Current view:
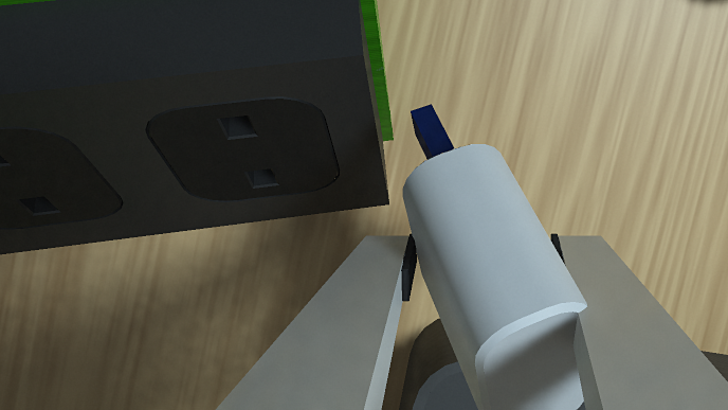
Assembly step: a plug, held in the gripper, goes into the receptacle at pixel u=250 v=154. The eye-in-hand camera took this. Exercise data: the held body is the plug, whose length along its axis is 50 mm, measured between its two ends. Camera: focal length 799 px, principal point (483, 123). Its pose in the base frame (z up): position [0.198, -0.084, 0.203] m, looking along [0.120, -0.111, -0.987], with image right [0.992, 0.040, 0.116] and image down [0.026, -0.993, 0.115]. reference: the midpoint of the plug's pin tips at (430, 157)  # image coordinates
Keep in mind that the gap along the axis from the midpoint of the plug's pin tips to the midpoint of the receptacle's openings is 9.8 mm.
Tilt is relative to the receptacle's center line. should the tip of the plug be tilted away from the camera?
no
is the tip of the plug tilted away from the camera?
yes
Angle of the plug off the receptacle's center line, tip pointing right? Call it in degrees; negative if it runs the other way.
-12
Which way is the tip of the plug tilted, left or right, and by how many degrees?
Left, 12 degrees
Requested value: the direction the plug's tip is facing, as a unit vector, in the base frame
[-0.31, 0.56, -0.77]
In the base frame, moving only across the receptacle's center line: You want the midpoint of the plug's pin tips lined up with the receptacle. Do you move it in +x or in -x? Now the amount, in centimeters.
-x, 3.43 cm
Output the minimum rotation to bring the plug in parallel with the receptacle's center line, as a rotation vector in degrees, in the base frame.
[16, -6, -11]
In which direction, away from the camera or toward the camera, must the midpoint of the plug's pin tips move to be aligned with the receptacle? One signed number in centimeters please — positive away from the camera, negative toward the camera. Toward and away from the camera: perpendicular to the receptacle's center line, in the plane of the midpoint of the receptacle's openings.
1.13
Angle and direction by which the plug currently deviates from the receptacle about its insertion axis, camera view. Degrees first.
2° counterclockwise
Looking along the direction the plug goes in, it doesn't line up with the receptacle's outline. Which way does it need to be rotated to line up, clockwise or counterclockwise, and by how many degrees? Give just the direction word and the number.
clockwise 2
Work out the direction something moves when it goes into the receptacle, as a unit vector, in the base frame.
[-0.12, 0.79, -0.60]
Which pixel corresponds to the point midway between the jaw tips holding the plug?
(483, 247)
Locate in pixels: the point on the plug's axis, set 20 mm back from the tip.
(468, 235)
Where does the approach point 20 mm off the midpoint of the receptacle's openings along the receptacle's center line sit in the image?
(251, 247)
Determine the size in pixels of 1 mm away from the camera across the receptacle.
2.4
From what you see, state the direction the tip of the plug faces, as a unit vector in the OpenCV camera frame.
[-0.38, -0.65, 0.66]
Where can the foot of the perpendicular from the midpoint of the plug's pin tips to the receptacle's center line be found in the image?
(251, 198)
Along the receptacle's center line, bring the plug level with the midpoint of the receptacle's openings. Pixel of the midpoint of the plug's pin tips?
(424, 113)
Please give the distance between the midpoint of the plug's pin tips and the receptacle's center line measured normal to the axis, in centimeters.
3.63 cm
